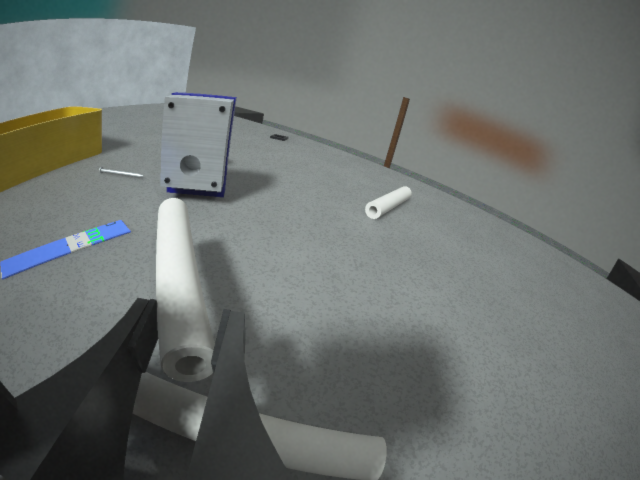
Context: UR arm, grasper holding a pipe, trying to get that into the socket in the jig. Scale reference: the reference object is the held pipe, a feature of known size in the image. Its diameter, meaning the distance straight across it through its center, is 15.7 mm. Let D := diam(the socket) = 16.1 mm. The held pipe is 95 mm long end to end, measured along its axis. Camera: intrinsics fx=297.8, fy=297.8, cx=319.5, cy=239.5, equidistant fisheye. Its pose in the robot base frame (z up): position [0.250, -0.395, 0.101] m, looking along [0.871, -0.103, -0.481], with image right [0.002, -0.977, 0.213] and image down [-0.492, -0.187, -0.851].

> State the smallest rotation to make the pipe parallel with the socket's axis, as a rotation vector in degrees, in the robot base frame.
[1, -3, -15]

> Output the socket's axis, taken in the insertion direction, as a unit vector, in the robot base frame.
[0.98, 0.20, 0.00]

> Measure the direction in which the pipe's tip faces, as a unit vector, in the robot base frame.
[0.90, 0.44, -0.04]

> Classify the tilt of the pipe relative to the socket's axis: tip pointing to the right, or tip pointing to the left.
Left

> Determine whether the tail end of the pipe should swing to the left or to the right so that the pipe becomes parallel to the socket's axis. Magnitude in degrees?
Left, 15 degrees

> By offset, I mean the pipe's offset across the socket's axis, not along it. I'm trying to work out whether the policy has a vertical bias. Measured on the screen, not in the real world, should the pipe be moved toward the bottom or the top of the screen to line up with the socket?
Top

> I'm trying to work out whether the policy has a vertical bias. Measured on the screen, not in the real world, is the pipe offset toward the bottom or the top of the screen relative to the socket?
Bottom

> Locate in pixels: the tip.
[173, 212]

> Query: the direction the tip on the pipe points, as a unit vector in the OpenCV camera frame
[-0.44, -0.49, 0.76]

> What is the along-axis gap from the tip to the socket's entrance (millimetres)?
73 mm

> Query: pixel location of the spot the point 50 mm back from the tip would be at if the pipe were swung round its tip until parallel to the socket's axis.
[144, 272]

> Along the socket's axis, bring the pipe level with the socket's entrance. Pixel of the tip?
[197, 168]

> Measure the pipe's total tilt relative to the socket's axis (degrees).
15 degrees
